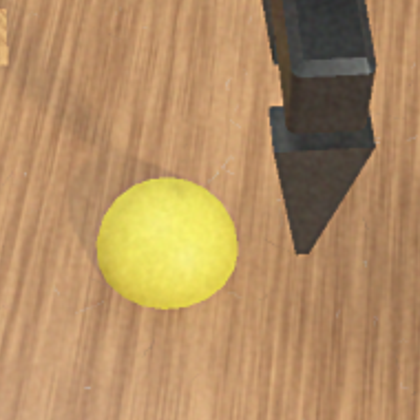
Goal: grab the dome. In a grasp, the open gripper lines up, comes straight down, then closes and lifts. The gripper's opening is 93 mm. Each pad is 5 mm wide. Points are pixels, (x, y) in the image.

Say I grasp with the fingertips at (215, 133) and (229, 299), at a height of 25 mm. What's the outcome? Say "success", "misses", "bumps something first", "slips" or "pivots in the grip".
misses
